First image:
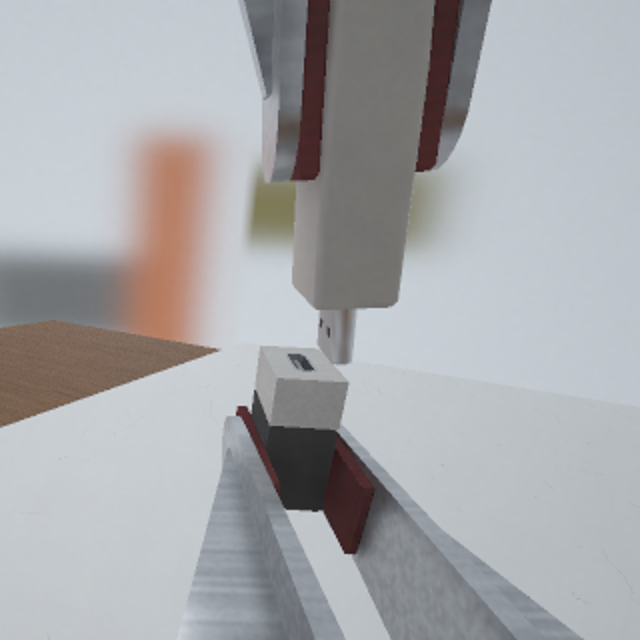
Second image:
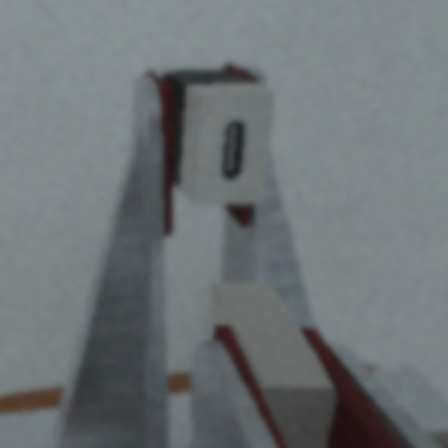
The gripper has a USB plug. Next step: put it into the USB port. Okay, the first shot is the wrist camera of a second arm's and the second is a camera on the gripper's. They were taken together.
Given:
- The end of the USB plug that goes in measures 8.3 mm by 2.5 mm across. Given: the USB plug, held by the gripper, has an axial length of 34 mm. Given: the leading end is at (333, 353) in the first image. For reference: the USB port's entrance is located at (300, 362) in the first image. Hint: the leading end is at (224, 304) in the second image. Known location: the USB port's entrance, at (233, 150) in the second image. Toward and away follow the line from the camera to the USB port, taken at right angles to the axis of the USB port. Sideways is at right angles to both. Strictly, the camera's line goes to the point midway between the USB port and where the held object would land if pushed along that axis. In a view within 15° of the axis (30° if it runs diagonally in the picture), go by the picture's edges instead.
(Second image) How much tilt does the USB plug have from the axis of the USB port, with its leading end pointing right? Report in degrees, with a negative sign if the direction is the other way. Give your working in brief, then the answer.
Leading end at (224, 304)
30 mm back along its center line: (280, 421)
If it were straight, that would be at (309, 419)
The difference has a component of 28.0 px left
At about 8.71 px/mm, that's 28.0 / 8.71 = 3.2 mm
Its tail end leans asin(3.2 / 30) = 6° that way, so its leading end points right
Final answer: 6
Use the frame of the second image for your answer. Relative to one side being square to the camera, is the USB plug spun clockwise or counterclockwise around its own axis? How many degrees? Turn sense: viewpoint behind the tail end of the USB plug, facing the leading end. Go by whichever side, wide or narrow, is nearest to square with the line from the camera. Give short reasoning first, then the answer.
Across its leading end, its midline runs from (216, 304) to (233, 305)
Square to the camera, that would run from (216, 308) to (232, 301)
So it's rolled about 29° clockwise
Final answer: 29 deg clockwise
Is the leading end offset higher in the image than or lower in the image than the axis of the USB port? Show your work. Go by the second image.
Leading end at (224, 304), USB port at (233, 150)
Gap along the axis ≈ 8.3 mm
Pushed straight in, it lands at (208, 282)
Its miss has a component of 132.4 px down in the image
Scale that way ≈ 6.3 px/mm
Offset = 132.4 / 6.3 = 21.0 mm
Final answer: Lower
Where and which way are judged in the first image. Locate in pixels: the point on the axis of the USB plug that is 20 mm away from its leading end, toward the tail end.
(348, 170)
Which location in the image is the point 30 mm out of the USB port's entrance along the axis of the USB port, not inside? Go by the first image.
(334, 162)
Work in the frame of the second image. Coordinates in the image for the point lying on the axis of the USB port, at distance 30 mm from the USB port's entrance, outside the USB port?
(322, 215)
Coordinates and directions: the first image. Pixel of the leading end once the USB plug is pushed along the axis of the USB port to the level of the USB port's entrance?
(321, 416)
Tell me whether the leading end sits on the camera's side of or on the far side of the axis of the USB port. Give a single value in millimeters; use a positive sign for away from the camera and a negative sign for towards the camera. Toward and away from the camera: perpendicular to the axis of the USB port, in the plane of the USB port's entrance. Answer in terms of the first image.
-20.7
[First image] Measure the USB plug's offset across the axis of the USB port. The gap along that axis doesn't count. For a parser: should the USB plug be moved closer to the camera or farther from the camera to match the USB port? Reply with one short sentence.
It should be moved farther from the camera.
